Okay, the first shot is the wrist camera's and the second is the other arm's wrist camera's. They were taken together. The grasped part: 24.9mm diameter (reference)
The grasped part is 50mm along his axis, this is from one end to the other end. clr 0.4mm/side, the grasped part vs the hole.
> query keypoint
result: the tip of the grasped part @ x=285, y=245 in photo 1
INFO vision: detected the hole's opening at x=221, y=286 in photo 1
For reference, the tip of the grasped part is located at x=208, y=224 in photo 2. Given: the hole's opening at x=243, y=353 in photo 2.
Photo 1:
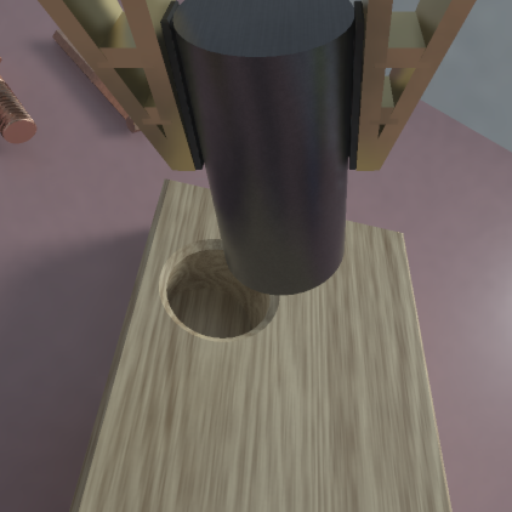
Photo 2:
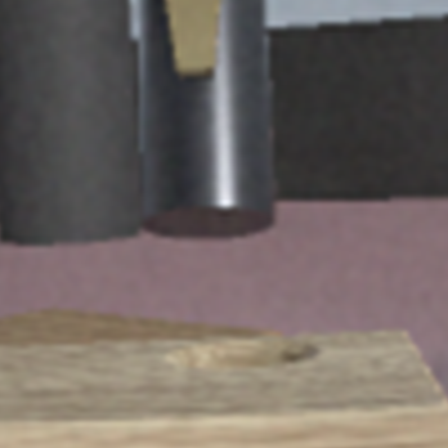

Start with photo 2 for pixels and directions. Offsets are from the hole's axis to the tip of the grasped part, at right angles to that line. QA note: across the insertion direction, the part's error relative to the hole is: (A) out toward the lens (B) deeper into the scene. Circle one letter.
A
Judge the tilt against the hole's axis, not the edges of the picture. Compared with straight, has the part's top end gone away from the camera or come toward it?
Away
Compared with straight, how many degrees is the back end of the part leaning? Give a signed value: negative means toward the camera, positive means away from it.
+20°
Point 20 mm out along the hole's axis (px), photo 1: x=240, y=236
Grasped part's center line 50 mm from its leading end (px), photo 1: x=264, y=11
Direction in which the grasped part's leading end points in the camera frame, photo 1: [0.00, 0.71, 0.71]
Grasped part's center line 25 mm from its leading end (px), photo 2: x=204, y=95
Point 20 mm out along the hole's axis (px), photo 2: x=238, y=250
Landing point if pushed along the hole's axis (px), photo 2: x=215, y=363
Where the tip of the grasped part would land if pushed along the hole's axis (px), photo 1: x=254, y=310
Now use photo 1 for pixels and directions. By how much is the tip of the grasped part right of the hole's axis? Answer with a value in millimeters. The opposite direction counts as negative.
9.5
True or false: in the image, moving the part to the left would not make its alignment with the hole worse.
True
